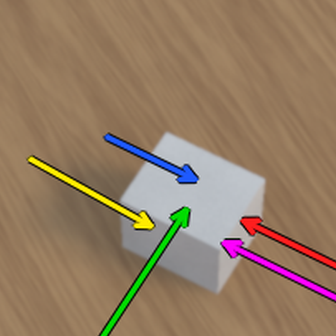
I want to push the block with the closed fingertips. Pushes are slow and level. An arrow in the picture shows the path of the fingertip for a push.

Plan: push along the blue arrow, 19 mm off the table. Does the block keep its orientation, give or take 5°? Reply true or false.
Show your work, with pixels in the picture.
The push goes from (107, 137) to (194, 179).
In the picture, it goes mostly right.
The center of mass is at (192, 213). Projected to the push's height, it's at (192, 205).
The push's line passes above the center of mass.
Pushing right, above the center of mass, turns it clockwise.
Answer: false
